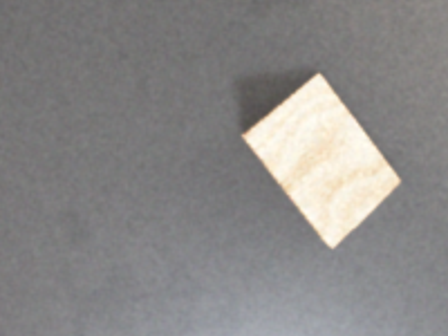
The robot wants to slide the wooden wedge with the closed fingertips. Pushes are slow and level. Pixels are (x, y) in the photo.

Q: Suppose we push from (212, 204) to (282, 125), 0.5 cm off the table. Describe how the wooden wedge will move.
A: It slides, and turns clockwise by about 40° (seen from above).
